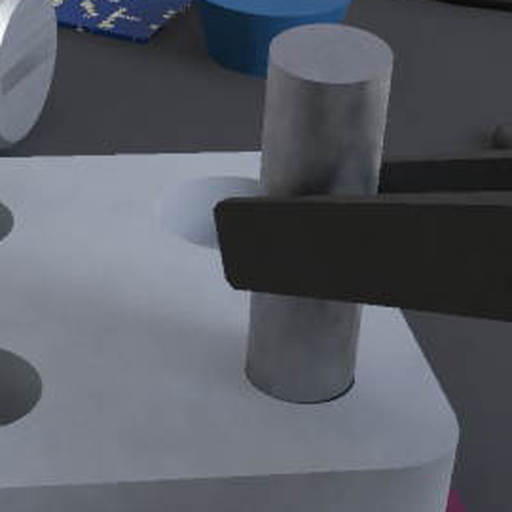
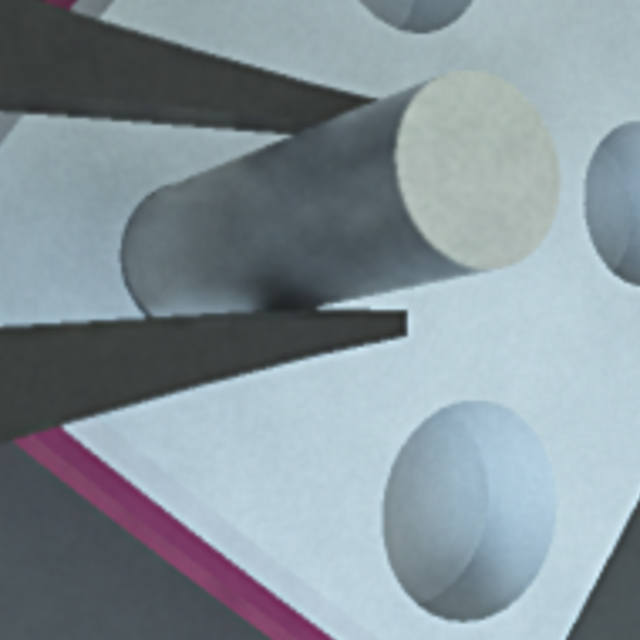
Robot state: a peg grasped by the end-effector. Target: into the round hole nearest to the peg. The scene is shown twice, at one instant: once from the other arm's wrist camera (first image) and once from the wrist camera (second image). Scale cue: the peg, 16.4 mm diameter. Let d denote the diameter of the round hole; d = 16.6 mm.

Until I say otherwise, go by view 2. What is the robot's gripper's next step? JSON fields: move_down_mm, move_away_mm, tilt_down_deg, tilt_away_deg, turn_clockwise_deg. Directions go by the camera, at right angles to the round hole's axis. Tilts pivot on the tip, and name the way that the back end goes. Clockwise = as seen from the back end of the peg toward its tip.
{"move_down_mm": 0.0, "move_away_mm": -0.1, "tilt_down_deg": 5, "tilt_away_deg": 2, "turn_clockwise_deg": 0}

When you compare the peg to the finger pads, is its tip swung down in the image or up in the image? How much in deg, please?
8° down
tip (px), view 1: [300, 367]
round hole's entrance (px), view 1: [299, 372]
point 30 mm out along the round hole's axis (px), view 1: [320, 197]
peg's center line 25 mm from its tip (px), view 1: [313, 230]
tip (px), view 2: [192, 257]
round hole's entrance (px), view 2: [187, 257]
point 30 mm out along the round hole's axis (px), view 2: [338, 244]
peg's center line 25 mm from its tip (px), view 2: [304, 222]
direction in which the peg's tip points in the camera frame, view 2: [-0.58, 0.14, 0.80]
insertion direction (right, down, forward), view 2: [-0.62, 0.05, 0.78]
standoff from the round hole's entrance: 1.0 mm
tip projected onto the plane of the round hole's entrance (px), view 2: [188, 257]
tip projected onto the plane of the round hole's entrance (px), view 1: [299, 372]

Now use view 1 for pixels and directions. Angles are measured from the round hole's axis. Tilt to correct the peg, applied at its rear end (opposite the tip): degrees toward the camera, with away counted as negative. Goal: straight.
-6°

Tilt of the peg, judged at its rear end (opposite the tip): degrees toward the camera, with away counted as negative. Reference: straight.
6°
